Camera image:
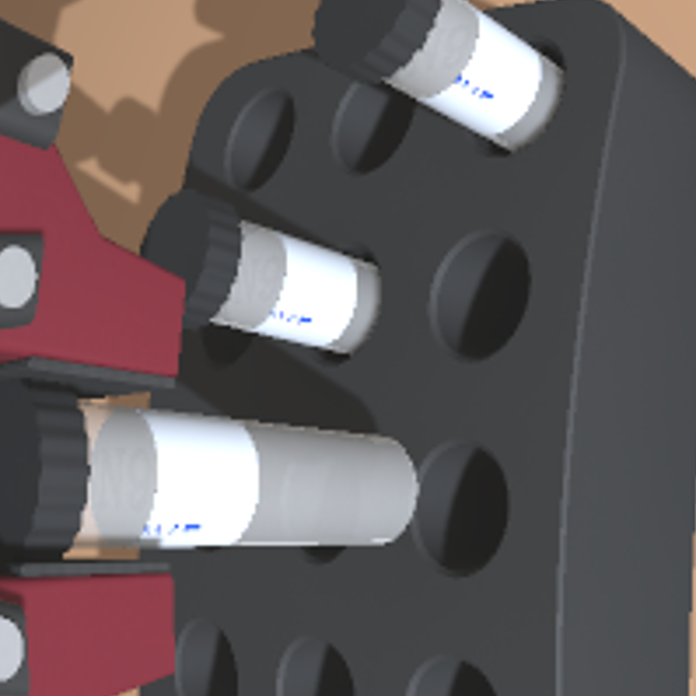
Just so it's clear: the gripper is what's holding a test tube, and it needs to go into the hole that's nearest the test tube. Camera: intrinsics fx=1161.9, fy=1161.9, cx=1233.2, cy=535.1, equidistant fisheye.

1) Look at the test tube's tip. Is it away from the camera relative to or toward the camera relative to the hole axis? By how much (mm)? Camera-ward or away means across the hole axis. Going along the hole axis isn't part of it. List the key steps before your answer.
Tip at [383, 490], hole at [457, 507]
Gap along the axis ≈ 7.9 mm
Pushed straight in, it lands at [424, 494]
Its miss has a component of 33.8 px away from the camera
Scale that way ≈ 5.75 px/mm
Offset = 33.8 / 5.75 = 5.9 mm
Final answer: away, 5.9 mm

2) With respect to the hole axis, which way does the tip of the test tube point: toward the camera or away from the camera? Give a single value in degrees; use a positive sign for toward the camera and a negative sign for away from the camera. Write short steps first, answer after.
Tip at [383, 490]
50 mm back along its center line: [47, 472]
If it were straight, that would be at [42, 459]
The difference has a component of 6.5 px toward the camera
At about 4.9 px/mm, that's 6.5 / 4.9 = 1.3 mm
Its rear end leans asin(1.3 / 50) = 1° that way, so its tip points away from the camera
Final answer: -1

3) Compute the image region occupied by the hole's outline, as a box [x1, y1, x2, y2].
[413, 444, 504, 571]

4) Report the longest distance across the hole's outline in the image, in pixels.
128 px

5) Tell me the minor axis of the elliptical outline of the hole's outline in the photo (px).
91 px

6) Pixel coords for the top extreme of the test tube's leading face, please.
[387, 442]

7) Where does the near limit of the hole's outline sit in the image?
[504, 511]

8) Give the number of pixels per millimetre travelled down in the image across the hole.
8.3

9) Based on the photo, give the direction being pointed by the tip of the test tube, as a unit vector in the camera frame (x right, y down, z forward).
[0.00, 0.00, 1.00]

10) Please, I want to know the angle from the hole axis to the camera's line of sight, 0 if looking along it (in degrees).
40°

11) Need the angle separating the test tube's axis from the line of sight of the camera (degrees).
42°
